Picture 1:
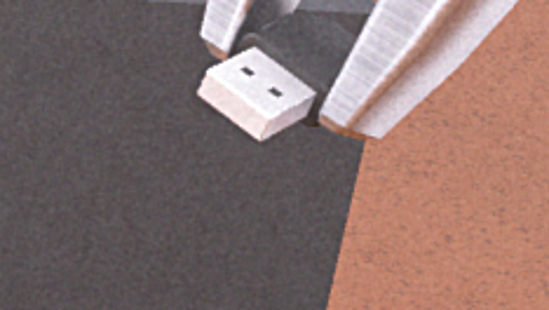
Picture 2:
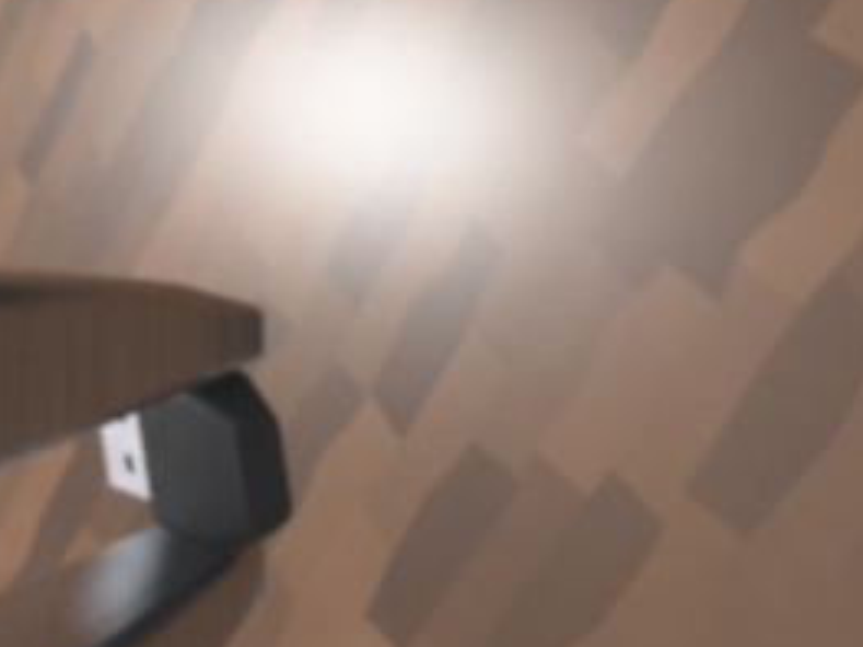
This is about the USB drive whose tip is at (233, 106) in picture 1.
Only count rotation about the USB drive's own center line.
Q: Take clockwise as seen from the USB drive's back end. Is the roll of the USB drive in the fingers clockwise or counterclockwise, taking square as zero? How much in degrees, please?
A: 8° counterclockwise
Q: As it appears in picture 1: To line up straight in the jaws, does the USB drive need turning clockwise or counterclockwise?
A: counterclockwise
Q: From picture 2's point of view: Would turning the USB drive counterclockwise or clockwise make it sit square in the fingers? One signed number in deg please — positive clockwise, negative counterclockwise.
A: +8
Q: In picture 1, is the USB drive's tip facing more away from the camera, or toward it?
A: toward
